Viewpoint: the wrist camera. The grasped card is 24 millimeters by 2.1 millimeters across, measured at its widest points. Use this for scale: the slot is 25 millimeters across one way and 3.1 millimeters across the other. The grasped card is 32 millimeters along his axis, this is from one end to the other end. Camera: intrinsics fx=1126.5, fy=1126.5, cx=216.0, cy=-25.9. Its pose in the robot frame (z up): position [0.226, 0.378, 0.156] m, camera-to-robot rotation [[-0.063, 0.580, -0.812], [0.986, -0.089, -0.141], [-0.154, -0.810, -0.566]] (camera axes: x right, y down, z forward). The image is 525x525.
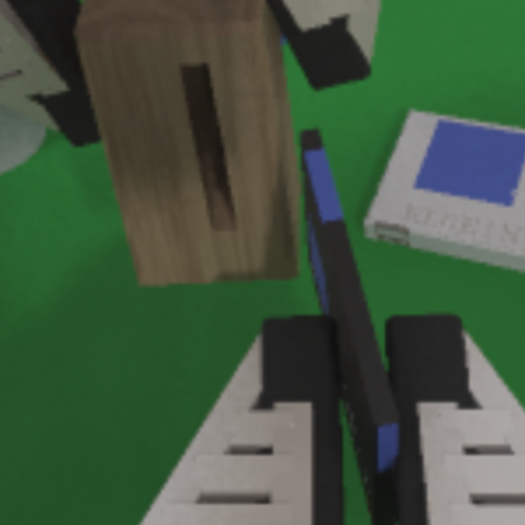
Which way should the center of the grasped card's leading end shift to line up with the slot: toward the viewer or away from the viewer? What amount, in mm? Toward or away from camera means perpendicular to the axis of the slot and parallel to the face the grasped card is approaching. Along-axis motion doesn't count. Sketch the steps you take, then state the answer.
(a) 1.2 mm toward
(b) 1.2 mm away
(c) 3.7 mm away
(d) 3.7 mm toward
Leading end at (312, 196), slot at (210, 152)
Gap along the axis ≈ 2.2 mm
Pushed straight in, it lands at (312, 182)
Its miss has a component of 24.1 px away from the viewer
Scale that way ≈ 6.56 px/mm
Offset = 24.1 / 6.56 = 3.7 mm
=> d
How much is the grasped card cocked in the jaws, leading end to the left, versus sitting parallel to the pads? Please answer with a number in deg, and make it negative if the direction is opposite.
11
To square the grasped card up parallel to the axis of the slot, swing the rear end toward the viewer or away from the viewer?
Toward
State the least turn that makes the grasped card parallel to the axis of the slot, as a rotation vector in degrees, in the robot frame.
[0, -10, -11]
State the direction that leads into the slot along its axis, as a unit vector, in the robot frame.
[-1.00, 0.00, -0.03]
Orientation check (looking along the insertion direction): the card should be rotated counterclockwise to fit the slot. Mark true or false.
True
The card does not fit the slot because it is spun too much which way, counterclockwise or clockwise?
clockwise
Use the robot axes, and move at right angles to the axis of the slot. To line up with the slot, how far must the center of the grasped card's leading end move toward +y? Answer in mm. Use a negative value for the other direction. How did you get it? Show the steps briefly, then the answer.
Move to the right ≈ -11.6 mm, along [0.00, 0.99, -0.17]
Move away from the viewer ≈ -3.7 mm, along [0.03, -0.17, -0.99]
y: -11.6 × 0.99 + -3.7 × -0.17 = -10.9 mm
=> -10.9
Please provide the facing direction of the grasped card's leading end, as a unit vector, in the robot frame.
[-0.97, -0.19, 0.15]
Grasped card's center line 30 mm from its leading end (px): (380, 462)
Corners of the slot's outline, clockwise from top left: (179, 65), (208, 63), (238, 230), (212, 232)
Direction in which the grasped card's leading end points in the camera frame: [-0.14, -0.66, 0.73]
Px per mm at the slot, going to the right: 9.0
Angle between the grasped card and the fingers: 15°
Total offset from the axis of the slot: 12.2 mm
